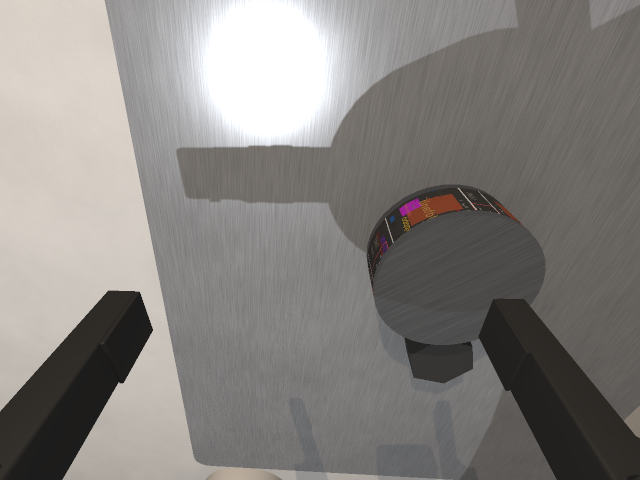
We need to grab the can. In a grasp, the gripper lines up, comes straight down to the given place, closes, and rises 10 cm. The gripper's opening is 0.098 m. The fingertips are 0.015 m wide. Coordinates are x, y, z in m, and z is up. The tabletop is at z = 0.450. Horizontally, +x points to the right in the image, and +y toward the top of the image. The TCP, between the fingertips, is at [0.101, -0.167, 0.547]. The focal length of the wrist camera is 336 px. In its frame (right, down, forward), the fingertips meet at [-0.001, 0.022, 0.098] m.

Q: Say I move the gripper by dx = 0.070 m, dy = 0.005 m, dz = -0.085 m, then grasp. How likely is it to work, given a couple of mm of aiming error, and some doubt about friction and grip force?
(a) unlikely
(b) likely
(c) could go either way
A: a

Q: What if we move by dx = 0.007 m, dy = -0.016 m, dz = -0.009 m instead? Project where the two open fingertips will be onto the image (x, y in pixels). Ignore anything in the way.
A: [192, 326] and [481, 331]

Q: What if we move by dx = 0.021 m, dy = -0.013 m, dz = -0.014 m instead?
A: [237, 309] and [520, 315]
